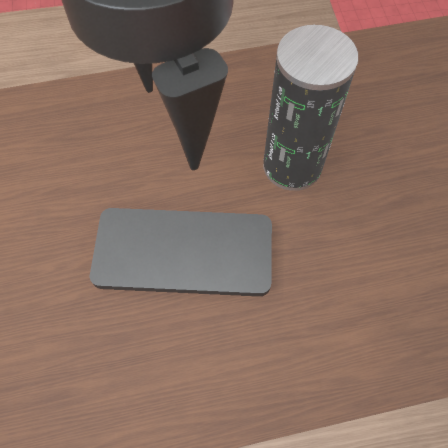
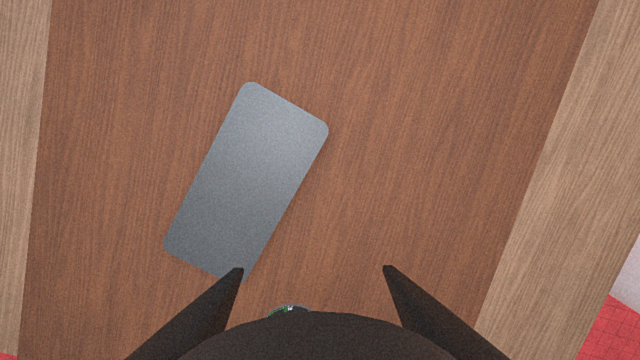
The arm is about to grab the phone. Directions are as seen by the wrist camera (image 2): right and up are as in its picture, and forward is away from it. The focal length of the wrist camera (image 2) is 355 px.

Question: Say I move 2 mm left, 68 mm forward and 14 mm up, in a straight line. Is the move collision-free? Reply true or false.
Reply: true

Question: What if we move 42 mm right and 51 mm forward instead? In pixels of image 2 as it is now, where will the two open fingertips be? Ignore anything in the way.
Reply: (325, 251) and (432, 249)

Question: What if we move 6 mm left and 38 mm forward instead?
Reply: (247, 255) and (361, 253)
